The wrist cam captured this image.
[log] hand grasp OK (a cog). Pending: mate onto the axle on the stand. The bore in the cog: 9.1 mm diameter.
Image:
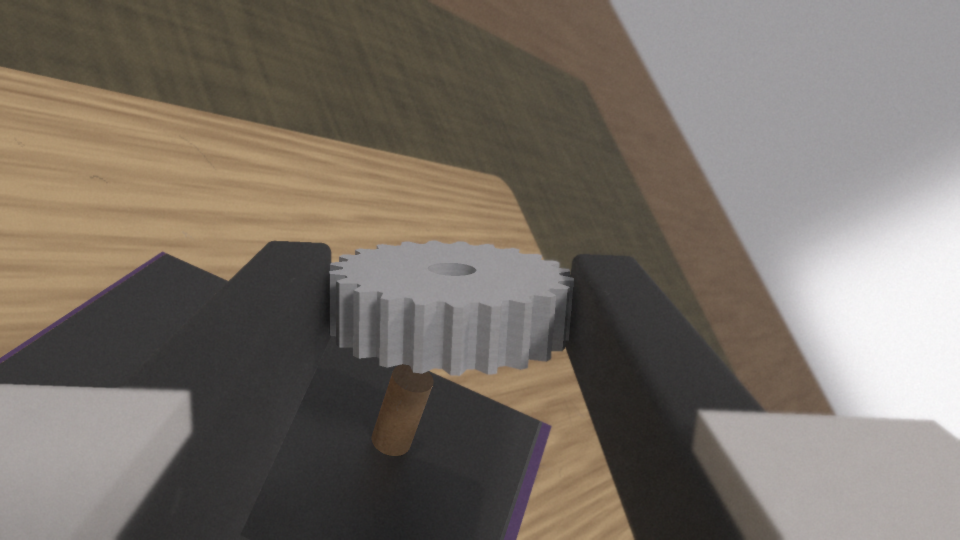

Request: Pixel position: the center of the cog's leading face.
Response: [449, 328]
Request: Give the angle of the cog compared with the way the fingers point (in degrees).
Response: 90°
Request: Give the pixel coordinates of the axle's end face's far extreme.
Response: [417, 365]
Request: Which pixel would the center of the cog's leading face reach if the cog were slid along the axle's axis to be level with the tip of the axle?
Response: [427, 388]
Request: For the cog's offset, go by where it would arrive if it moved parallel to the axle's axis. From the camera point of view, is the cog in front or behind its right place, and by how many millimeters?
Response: In front, 1.8 mm
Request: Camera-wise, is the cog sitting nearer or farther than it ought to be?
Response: nearer
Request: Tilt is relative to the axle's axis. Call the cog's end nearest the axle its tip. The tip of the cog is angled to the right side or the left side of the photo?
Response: It is angled to the right side.
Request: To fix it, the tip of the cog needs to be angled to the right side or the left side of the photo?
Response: It needs to be angled to the left side.
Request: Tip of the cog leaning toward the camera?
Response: Yes
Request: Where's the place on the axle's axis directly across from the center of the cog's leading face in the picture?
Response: [434, 317]
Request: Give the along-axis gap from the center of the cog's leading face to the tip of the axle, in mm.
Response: 15.7 mm
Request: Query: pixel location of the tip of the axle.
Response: [413, 377]
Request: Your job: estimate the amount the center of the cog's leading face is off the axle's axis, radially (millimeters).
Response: 3.9 mm
